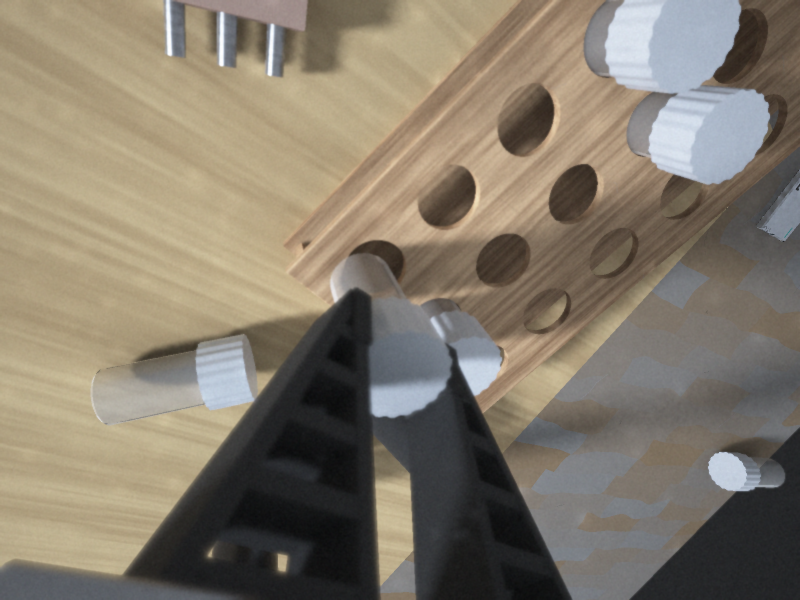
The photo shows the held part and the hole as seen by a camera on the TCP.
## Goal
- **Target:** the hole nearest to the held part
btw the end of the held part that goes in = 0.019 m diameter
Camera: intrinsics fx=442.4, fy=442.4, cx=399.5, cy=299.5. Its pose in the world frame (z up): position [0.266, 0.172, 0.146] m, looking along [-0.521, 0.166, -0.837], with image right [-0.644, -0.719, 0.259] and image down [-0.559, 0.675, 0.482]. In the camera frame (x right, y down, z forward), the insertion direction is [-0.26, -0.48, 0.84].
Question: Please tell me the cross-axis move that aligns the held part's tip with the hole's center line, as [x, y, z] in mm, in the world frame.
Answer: [-1.3, -5.3, 0.0]

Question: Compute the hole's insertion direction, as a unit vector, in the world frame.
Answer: [0.00, 0.00, -1.00]

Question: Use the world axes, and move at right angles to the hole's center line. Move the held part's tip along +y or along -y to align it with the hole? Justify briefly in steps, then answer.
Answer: Move right ≈ 5.4 mm, along [-0.37, -0.93, 0.00]
Move to the far side ≈ -0.7 mm, along [-0.93, 0.37, 0.00]
y: 5.4 × -0.93 + -0.7 × 0.37 = -5.3 mm
Answer: -y

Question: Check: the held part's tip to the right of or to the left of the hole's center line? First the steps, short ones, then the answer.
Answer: Leading end at [360, 280], hole at [375, 269]
Gap along the axis ≈ 1.0 mm
Pushed straight in, it lands at [360, 278]
Its miss has a component of 17.5 px left
Scale that way ≈ 3.24 px/mm
Offset = 17.5 / 3.24 = 5.4 mm
Answer: Left

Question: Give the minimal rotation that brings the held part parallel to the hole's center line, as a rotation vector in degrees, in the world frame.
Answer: [0, 0, 0]

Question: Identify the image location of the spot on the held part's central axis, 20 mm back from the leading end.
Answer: [374, 313]

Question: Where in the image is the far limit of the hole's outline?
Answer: [386, 294]

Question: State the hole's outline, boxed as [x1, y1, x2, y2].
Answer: [343, 239, 406, 297]

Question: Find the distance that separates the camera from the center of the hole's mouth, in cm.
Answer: 13.7 cm

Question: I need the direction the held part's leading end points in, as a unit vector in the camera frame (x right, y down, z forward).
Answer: [-0.26, -0.48, 0.84]
